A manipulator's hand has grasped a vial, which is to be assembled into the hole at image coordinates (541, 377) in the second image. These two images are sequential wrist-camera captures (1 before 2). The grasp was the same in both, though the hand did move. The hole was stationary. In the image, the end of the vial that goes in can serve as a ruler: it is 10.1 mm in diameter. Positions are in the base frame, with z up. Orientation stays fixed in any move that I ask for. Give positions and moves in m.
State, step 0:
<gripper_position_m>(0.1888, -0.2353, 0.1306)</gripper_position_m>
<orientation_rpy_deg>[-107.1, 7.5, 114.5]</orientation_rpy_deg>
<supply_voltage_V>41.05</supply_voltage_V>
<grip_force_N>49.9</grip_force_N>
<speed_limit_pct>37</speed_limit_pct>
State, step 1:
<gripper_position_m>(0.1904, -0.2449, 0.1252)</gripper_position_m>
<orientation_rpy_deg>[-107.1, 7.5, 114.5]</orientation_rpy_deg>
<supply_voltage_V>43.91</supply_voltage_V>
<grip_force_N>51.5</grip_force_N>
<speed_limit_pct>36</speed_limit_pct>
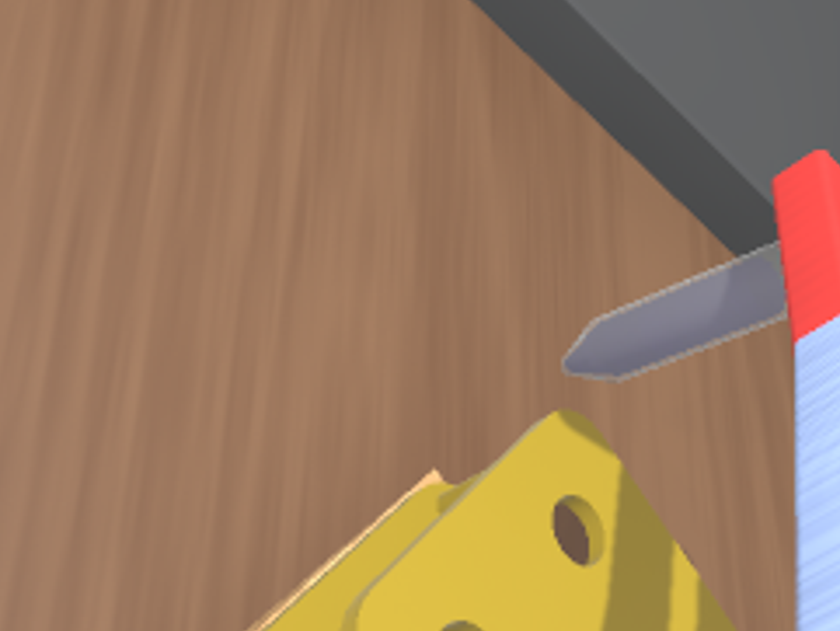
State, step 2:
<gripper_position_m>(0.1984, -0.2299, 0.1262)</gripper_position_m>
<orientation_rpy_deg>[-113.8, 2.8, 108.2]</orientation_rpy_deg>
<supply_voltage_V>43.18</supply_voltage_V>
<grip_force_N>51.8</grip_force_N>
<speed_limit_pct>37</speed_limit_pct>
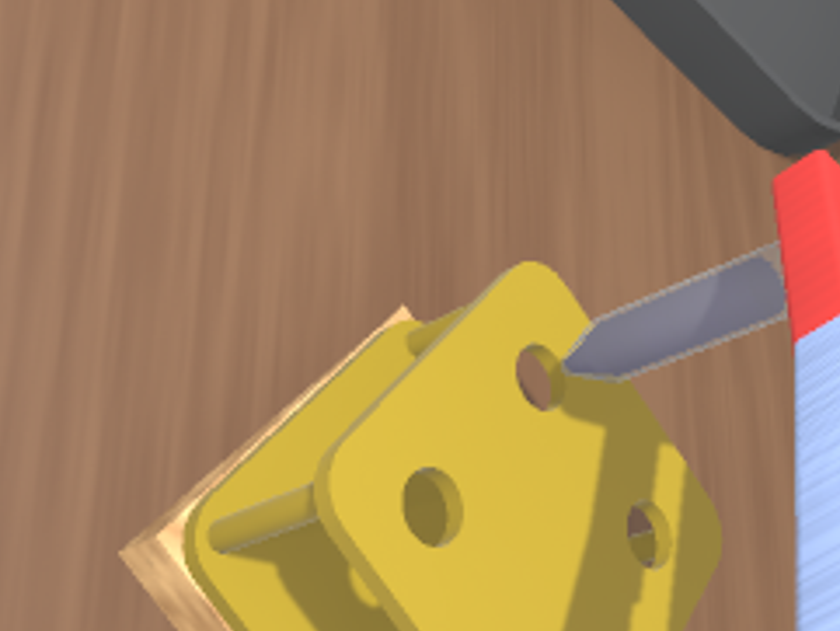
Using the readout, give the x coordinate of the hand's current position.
0.1984 m
